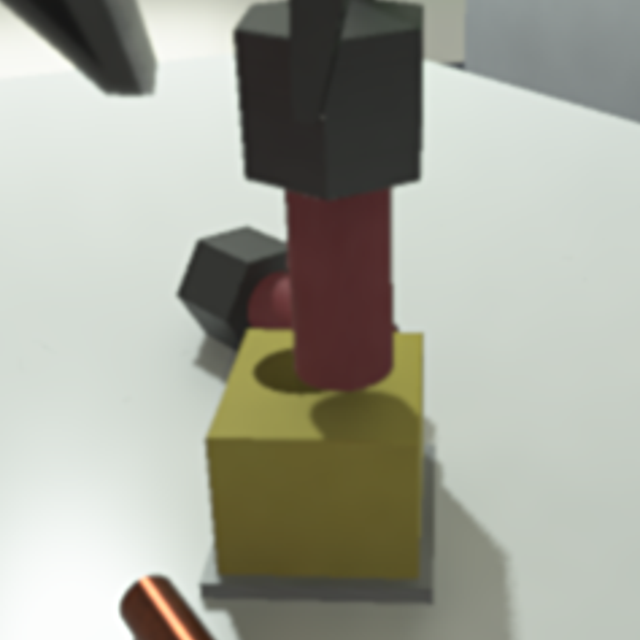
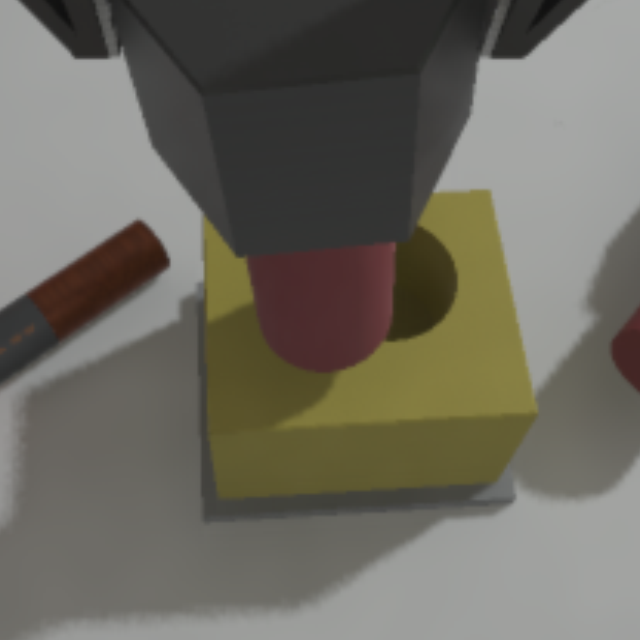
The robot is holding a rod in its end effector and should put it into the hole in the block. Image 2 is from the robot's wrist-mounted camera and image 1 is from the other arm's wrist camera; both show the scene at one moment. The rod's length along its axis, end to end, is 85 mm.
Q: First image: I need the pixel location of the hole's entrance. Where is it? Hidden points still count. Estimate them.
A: (307, 369)

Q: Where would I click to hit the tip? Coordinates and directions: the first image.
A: (344, 364)

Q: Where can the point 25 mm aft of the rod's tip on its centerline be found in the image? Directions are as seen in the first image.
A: (341, 273)

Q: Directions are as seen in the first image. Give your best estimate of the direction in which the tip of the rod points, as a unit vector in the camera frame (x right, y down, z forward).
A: [0.01, 0.88, 0.48]

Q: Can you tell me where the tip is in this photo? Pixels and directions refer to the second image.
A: (324, 310)

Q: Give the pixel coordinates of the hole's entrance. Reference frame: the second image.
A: (385, 276)

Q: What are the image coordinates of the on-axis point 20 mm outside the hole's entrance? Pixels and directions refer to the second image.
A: (397, 220)

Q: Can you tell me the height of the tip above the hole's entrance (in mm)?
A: 8

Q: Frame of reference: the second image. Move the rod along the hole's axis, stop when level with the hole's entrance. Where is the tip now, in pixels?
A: (322, 331)

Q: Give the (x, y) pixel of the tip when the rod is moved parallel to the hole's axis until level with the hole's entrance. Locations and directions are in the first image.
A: (345, 394)

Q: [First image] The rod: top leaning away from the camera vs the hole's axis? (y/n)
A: No

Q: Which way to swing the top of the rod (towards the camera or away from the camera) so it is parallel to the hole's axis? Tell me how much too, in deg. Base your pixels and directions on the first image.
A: 5° away

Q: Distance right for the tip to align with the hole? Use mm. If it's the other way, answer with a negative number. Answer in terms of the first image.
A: -10

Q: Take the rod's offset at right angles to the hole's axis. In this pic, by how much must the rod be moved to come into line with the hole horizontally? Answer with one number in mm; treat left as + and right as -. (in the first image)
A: +10 mm

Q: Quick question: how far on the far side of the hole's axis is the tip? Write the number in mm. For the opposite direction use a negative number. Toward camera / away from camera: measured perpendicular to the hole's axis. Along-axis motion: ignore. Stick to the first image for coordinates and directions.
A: -15

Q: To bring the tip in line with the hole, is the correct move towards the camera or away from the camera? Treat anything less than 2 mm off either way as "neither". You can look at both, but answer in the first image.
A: Away

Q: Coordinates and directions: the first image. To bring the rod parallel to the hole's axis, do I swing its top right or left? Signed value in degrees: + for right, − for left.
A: +1
